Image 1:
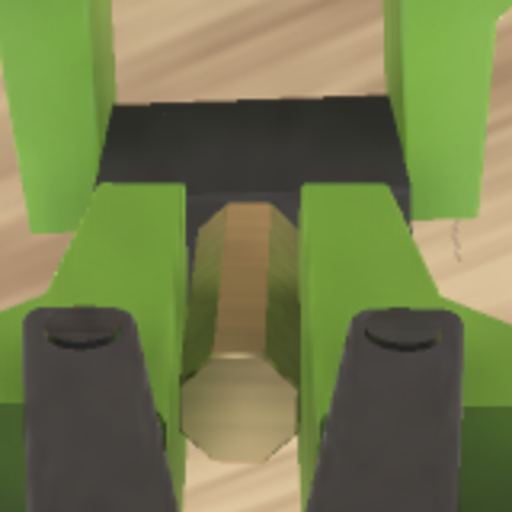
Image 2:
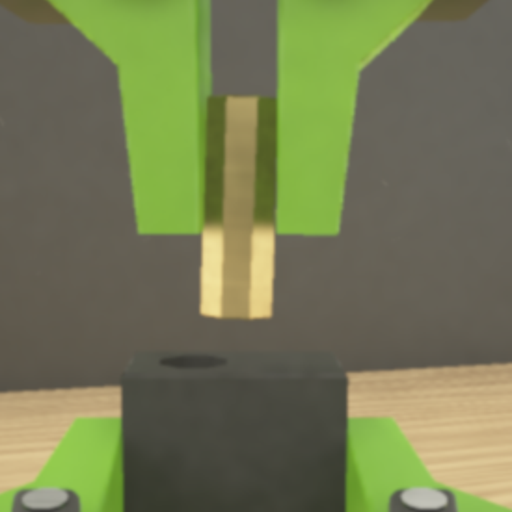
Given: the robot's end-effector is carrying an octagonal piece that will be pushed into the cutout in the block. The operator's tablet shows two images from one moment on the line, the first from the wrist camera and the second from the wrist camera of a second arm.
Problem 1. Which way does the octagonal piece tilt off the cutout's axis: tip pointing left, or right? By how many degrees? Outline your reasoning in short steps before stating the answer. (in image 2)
Tip at [236, 314]
20 mm back along its center line: [241, 149]
If it were straight, that would be at [236, 149]
The difference has a component of 5.2 px right
At about 8.38 px/mm, that's 5.2 / 8.38 = 0.6 mm
Its rear end leans asin(0.6 / 20) = 2° that way, so its tip points left
Answer: 2° left

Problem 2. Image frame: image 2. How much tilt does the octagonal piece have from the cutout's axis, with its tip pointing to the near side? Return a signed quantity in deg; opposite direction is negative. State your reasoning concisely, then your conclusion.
If it were straight, the octagonal piece would be seen about 82° from end-on
It's seen about 82° from end-on
Its rear end leans 82 - 82 = 0°
Answer: 0

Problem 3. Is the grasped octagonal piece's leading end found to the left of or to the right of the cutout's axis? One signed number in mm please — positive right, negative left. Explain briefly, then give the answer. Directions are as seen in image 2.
Tip at [236, 314], cutout at [193, 361]
Gap along the axis ≈ 7.1 mm
Pushed straight in, it lands at [236, 371]
Its miss has a component of 42.8 px right
Scale that way ≈ 7.84 px/mm
Offset = 42.8 / 7.84 = 5.5 mm
Answer: 5.5

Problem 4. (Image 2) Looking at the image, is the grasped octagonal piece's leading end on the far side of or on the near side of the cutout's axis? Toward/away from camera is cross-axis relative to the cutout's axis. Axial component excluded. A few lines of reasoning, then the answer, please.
Image 2: tip at [236, 314], cutout at [193, 361]
Image 1: tip at [249, 248], cutout at [315, 277]
Let g be the gap along the axis, d the offset away from image 2's camera, and s the offset to the right in image 2
s ≈ 5.5 mm
In image 2 it looks 5.8 mm out along the axis: 0.98 g + 0.18 d = 5.8
In image 1 it looks -2.9 mm out along the axis: 0.44 g + 0.9 d - 0.03 s = -2.9
Solving: g = 7.1 mm, d = -6.5 mm
Answer: near side

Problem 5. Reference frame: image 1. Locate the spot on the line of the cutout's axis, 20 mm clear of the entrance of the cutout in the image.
[325, 393]

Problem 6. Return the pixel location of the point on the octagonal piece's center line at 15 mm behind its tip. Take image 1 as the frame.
[243, 334]

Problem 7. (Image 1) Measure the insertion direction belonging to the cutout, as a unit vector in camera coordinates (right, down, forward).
[0.02, -0.31, 0.95]

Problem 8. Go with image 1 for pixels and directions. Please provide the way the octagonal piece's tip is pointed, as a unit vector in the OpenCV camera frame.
[0.05, -0.31, 0.95]

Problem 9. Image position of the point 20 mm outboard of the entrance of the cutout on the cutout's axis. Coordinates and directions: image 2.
[192, 207]

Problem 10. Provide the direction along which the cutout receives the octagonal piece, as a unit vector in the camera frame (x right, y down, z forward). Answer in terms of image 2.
[0.00, 0.98, 0.18]

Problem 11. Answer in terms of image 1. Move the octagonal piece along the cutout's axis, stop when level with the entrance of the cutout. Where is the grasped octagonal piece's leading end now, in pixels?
[249, 213]

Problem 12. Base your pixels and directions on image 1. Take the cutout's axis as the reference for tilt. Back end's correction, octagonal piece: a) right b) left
a

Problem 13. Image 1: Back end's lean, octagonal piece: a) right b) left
b
